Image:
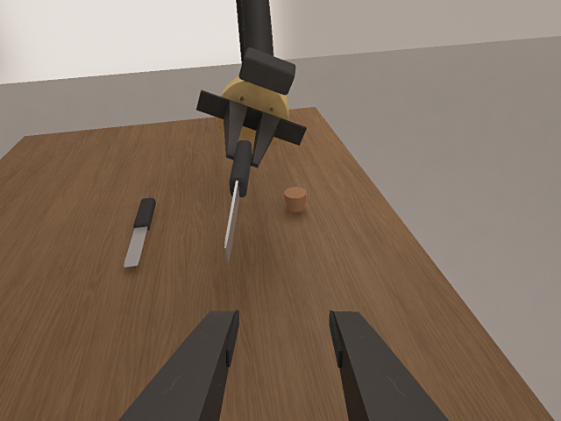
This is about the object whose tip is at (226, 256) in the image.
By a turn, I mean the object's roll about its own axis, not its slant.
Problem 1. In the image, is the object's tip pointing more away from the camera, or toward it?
Toward
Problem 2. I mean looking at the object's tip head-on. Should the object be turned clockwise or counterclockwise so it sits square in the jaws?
Clockwise
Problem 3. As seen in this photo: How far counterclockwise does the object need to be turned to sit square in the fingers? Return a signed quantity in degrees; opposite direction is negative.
-19.7
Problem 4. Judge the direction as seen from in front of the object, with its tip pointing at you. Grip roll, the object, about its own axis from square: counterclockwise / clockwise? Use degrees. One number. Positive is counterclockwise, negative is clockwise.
19.7
